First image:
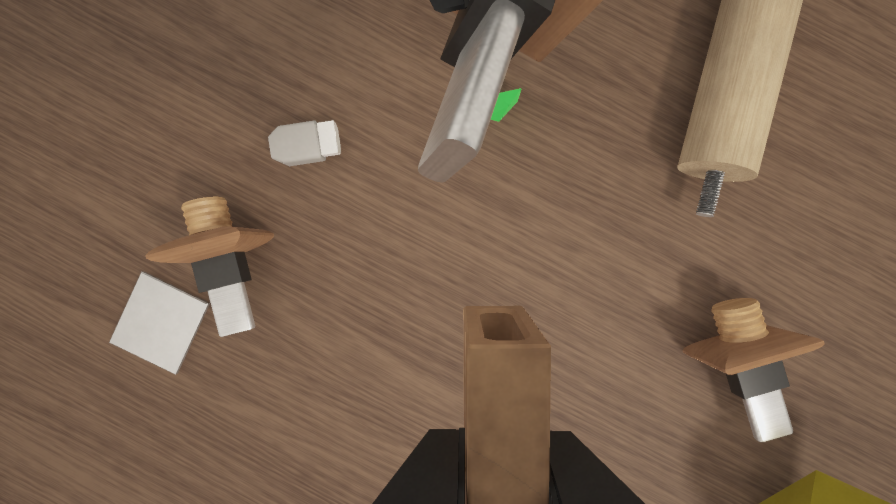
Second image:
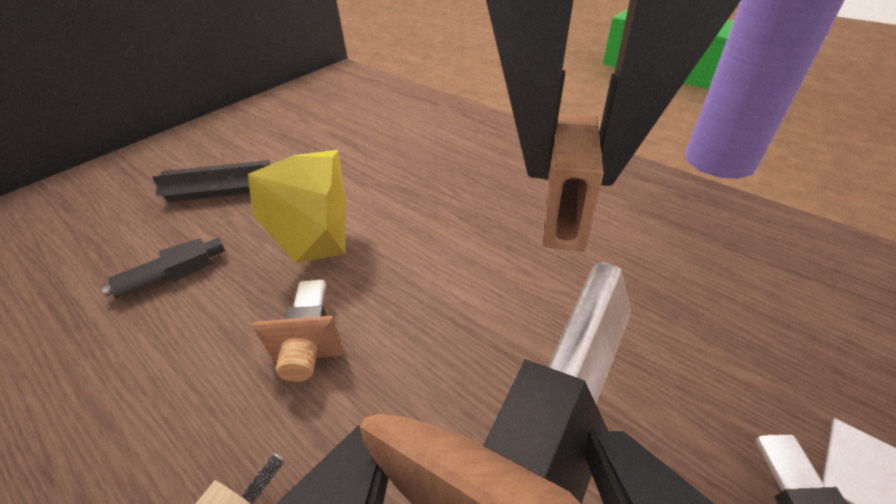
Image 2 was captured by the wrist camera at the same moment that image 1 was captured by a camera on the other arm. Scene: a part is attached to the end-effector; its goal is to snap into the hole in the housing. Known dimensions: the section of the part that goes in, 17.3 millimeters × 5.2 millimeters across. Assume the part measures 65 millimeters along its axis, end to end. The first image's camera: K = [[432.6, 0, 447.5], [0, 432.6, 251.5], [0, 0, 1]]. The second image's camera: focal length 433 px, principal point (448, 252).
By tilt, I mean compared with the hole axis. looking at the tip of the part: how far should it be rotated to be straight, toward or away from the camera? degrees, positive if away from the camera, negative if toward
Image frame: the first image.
+20.7°
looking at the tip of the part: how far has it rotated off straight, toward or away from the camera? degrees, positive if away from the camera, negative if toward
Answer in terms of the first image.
-20.7°
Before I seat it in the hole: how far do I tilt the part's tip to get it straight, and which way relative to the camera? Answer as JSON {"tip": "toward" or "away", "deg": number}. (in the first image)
{"tip": "away", "deg": 20.7}
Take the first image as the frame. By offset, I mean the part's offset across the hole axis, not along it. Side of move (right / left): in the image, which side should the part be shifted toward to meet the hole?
Right
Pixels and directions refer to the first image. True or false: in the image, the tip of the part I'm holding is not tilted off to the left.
False
